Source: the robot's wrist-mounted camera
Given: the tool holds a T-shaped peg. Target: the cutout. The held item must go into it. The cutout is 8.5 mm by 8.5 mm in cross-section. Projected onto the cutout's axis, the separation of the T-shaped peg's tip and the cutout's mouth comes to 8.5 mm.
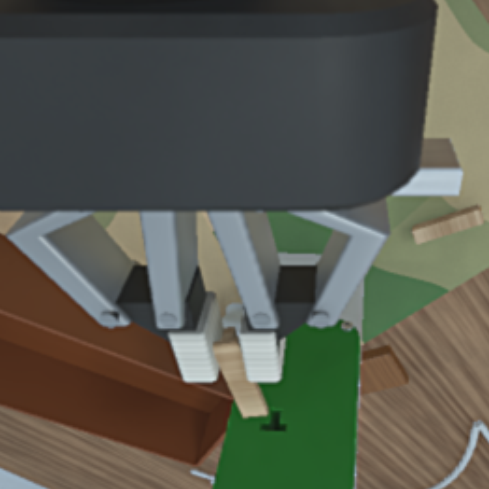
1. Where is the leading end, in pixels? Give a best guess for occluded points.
(257, 407)

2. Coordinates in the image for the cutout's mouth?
(274, 419)

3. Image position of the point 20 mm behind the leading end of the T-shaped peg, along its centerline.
(239, 365)

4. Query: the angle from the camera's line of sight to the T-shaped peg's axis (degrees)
43

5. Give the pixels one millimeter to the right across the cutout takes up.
2.9

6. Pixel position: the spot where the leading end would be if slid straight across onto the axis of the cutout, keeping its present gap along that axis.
(272, 405)

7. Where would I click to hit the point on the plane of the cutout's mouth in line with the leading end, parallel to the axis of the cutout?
(260, 421)

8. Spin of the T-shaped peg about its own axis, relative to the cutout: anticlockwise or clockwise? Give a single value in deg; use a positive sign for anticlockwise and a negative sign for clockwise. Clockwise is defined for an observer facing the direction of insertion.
3

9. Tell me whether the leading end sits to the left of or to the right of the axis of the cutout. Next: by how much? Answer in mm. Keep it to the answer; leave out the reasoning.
4.9 mm left

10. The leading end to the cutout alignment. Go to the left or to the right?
right

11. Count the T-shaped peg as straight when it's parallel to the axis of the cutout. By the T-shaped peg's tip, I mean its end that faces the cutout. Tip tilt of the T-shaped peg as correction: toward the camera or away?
As correction, the tip should be tilted 7° away from the camera.

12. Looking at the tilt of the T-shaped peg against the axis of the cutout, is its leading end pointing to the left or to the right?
right

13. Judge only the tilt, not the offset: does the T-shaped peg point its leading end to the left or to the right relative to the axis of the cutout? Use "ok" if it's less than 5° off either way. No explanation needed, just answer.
right
